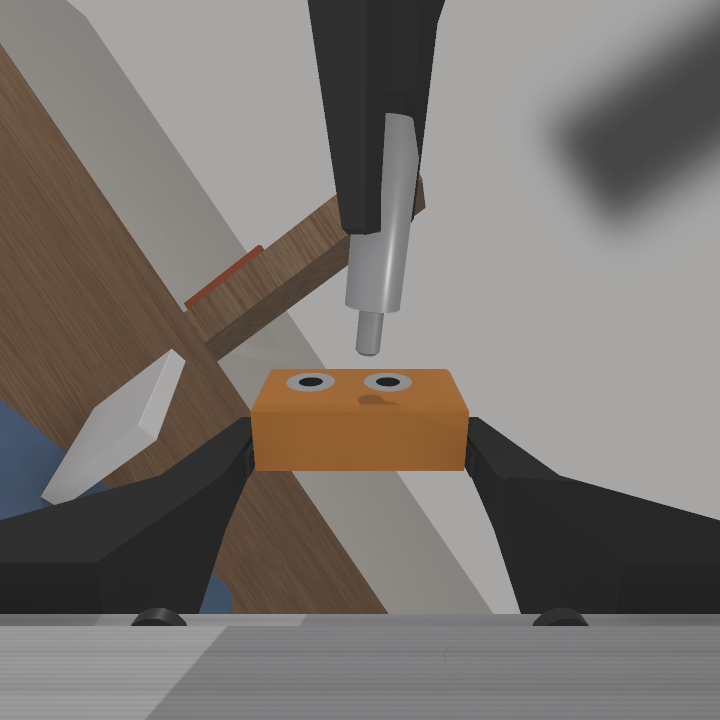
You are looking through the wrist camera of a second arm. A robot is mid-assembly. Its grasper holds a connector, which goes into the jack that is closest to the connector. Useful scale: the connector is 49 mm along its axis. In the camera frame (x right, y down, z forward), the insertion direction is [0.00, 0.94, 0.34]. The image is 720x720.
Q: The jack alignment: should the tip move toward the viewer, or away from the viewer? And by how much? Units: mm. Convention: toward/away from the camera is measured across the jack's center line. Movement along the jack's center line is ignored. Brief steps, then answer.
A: Tip at (367, 353), jack at (387, 381)
Gap along the axis ≈ 8.5 mm
Pushed straight in, it lands at (366, 387)
Its miss has a component of 6.4 px toward the viewer
Scale that way ≈ 1.65 px/mm
Offset = 6.4 / 1.65 = 3.9 mm
Final answer: away, 3.9 mm

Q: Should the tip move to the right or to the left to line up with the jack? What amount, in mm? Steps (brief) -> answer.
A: Tip at (367, 353), jack at (387, 381)
Gap along the axis ≈ 8.5 mm
Pushed straight in, it lands at (366, 387)
Its miss has a component of 20.9 px to the left
Scale that way ≈ 4.22 px/mm
Offset = 20.9 / 4.22 = 5.0 mm
Final answer: right, 5.0 mm

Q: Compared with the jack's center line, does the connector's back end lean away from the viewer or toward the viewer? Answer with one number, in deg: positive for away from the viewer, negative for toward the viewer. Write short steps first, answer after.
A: If it were straight, the connector would be seen about 71° from end-on
It's seen about 73° from end-on
Its back end leans 73 - 71 = 2° away from the viewer, so its tip points toward the viewer
Final answer: 2

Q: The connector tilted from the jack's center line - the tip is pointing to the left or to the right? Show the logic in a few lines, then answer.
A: Tip at (367, 353)
30 mm back along its center line: (382, 216)
If it were straight, that would be at (367, 215)
The difference has a component of 14.1 px to the right
At about 4.85 px/mm, that's 14.1 / 4.85 = 2.9 mm
Its back end leans asin(2.9 / 30) = 6° that way, so its tip points to the left
Final answer: left
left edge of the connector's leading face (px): (358, 352)
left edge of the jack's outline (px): (375, 381)
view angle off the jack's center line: 67 degrees
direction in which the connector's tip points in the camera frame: [-0.10, 0.94, 0.32]
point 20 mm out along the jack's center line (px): (389, 300)
